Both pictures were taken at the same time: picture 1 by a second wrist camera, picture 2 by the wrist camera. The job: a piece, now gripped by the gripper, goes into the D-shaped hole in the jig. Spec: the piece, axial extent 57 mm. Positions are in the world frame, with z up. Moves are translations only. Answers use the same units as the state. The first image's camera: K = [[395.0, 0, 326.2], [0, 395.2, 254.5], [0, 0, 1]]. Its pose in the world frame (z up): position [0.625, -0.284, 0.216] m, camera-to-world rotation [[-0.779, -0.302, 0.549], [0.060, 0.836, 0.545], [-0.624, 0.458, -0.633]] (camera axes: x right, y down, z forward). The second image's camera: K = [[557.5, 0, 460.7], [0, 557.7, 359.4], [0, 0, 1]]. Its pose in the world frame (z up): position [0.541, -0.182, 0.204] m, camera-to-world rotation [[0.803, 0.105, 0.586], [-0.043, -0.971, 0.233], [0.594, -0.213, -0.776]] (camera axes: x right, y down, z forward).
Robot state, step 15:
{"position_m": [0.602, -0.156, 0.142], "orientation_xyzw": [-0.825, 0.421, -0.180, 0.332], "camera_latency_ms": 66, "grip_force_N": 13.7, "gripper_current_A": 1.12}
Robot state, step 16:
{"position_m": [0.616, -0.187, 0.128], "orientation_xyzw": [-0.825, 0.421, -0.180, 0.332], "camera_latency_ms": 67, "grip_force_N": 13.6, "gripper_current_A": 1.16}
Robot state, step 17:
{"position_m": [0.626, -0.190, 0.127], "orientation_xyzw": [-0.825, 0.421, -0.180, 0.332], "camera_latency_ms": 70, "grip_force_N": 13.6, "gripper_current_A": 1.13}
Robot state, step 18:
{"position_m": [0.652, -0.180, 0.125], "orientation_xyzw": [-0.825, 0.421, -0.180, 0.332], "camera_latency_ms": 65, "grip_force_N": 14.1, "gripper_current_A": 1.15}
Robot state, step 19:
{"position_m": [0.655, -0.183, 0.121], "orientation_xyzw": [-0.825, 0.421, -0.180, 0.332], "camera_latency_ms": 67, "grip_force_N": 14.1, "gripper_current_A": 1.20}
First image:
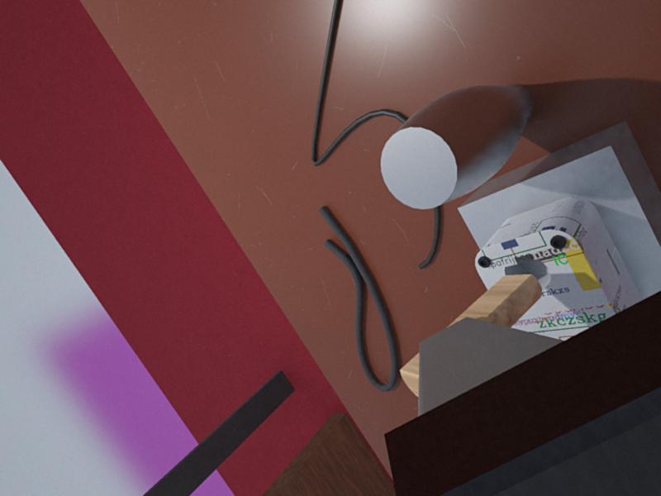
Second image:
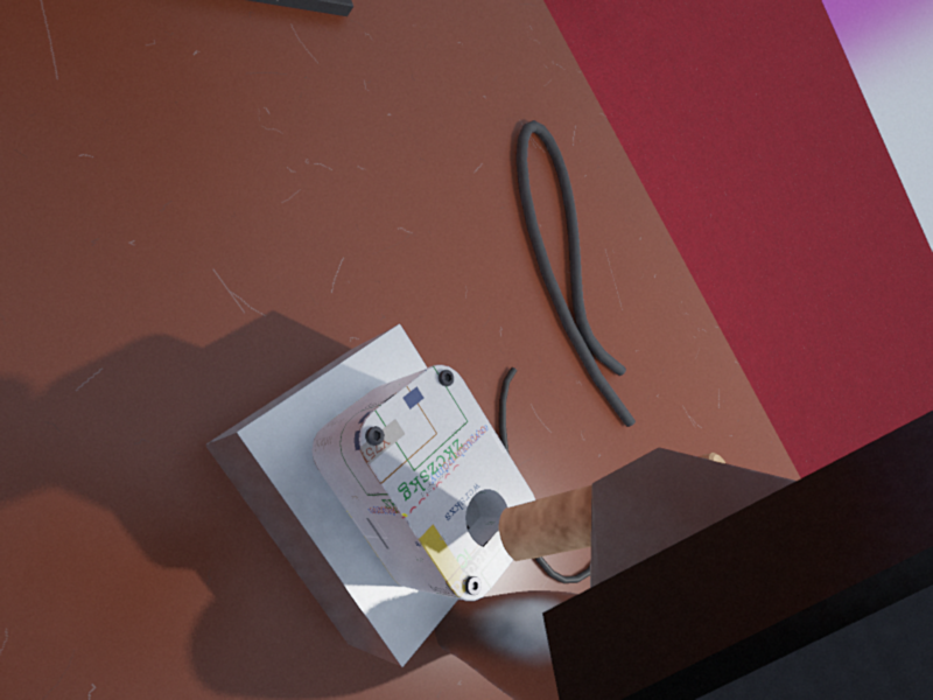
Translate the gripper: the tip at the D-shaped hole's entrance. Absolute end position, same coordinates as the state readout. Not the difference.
[0.657, -0.179, 0.108]
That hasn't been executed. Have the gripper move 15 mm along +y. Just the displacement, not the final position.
[0.000, 0.015, 0.000]
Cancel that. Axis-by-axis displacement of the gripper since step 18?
[0.003, -0.003, -0.004]
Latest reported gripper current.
1.20 A
